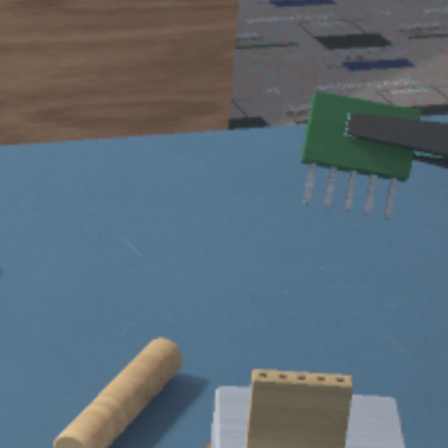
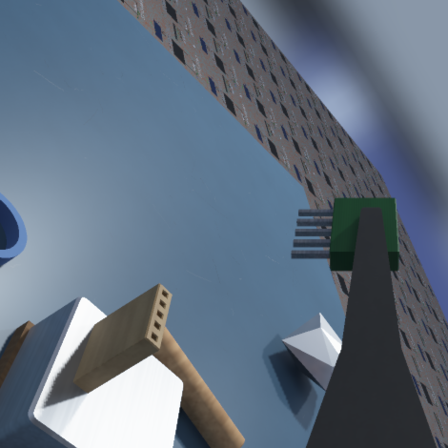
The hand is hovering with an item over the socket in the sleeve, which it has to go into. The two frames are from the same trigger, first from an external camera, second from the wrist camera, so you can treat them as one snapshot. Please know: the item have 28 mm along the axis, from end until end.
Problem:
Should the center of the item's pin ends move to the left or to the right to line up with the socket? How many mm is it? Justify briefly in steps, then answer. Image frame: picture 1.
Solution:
Leading end at [346, 210], socket at [302, 377]
Gap along the axis ≈ 50.0 mm
Pushed straight in, it lands at [324, 383]
Its miss has a component of 22.6 px to the right
Scale that way ≈ 3.84 px/mm
Offset = 22.6 / 3.84 = 5.9 mm
=> Left, 5.9 mm
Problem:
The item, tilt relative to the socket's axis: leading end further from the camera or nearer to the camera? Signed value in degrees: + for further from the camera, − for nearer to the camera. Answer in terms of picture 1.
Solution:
-33
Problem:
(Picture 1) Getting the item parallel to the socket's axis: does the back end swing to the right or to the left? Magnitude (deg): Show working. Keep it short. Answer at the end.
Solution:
Leading end at [346, 210]
20 mm back along its center line: [361, 132]
If it were straight, that would be at [356, 135]
The difference has a component of 4.9 px to the right
At about 4.14 px/mm, that's 4.9 / 4.14 = 1.2 mm
Its back end leans asin(1.2 / 20) = 3° that way, so its leading end points to the left
=> Left, 3 degrees
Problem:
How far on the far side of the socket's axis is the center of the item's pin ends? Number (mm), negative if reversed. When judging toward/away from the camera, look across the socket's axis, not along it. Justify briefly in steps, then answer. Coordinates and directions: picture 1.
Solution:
Picture 1: leading end at [346, 210], socket at [302, 377]
Picture 2: leading end at [295, 232], socket at [160, 314]
Let g be the gap along the axis, d the offset away from picture 1's camera, and s the offset to the right in picture 1
s ≈ 5.9 mm
In picture 1 it looks 42.5 mm out along the axis: 0.87 g + 0.5 d = 42.5
In picture 2 it looks 0.4 mm across the axis (down is positive): 0.94 d + 0.34 s = 0.4
Solving: g = 49.8 mm, d = -1.7 mm
=> -1.7
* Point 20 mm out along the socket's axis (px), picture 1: [310, 310]
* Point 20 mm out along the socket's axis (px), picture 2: [214, 281]
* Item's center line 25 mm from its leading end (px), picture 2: [387, 232]
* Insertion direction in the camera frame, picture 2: [-0.84, 0.50, 0.19]
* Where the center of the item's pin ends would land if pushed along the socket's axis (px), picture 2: [151, 321]
